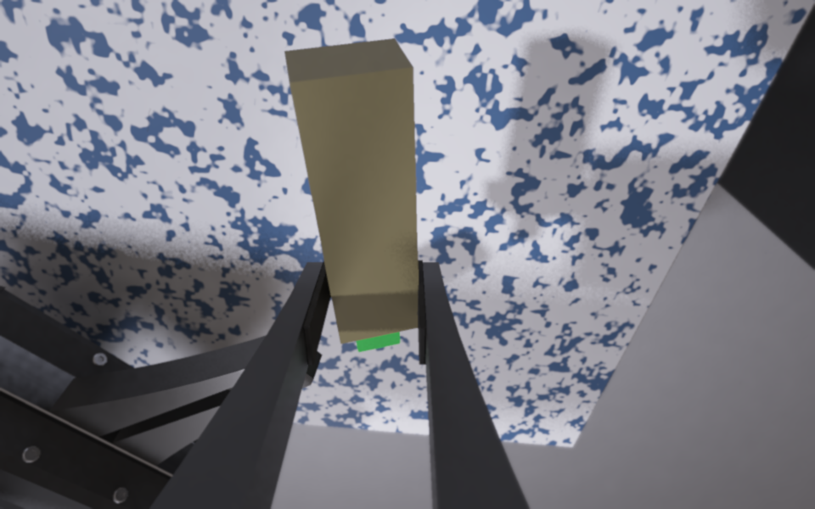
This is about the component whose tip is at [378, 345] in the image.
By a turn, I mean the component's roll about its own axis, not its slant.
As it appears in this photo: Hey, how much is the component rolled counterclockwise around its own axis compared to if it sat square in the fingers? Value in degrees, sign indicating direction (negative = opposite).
13.6
